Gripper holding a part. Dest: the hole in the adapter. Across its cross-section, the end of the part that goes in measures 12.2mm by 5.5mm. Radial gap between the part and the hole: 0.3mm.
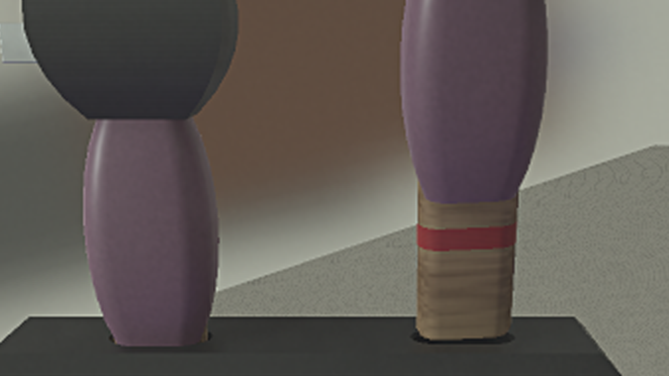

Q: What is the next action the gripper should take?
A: Swing the part's tail end 10° to the far side, pivoting on its leading end. Twist it 3° clockwise, as seen from its tail end. Then push it straight in.

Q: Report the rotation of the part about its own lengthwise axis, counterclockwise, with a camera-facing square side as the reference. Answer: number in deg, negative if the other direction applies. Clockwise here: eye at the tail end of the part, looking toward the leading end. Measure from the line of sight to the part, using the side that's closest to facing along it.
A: 9

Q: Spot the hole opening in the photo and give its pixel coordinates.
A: (462,336)

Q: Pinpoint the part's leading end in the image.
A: (463,329)

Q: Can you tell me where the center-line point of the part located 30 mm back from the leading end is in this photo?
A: (471,92)

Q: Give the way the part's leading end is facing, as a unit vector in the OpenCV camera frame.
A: [0.03, 0.84, 0.54]

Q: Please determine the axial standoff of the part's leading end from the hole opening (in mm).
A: 1.0 mm

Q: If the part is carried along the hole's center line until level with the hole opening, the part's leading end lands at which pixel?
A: (463,336)

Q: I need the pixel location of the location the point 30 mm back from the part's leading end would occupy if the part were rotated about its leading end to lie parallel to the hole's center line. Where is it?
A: (474,85)
